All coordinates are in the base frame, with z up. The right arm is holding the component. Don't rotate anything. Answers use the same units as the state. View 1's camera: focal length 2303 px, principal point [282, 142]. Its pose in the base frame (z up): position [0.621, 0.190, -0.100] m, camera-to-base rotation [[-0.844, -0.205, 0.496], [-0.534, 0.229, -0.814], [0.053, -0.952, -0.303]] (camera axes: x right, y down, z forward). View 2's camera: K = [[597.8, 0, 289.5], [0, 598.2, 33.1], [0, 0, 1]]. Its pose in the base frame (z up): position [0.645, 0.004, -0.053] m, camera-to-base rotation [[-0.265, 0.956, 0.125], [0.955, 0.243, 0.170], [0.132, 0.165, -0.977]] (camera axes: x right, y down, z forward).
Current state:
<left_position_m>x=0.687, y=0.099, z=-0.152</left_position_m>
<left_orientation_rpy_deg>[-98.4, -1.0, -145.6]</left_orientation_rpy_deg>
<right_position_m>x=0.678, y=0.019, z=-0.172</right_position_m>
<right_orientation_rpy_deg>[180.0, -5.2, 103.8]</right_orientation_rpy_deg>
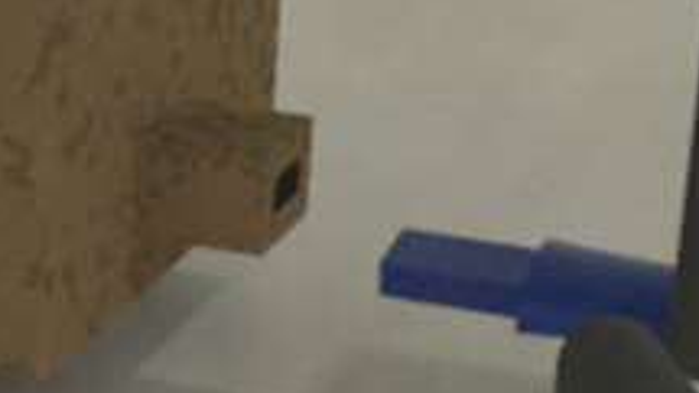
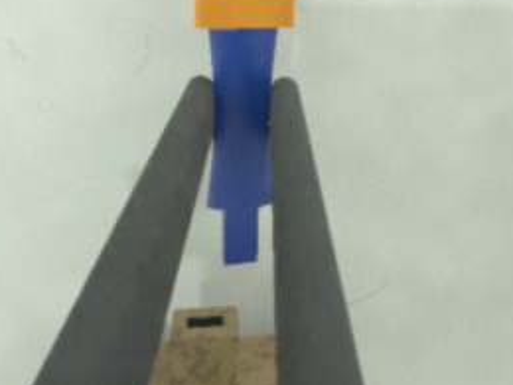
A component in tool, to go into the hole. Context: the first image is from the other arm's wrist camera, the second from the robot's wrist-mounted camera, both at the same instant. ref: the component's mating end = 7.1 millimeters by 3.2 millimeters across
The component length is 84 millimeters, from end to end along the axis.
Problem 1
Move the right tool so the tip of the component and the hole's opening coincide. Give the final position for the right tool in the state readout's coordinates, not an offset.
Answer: x=0.691, y=0.015, z=-0.169
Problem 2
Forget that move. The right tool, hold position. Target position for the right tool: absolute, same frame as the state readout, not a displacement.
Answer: x=0.678, y=0.019, z=-0.172
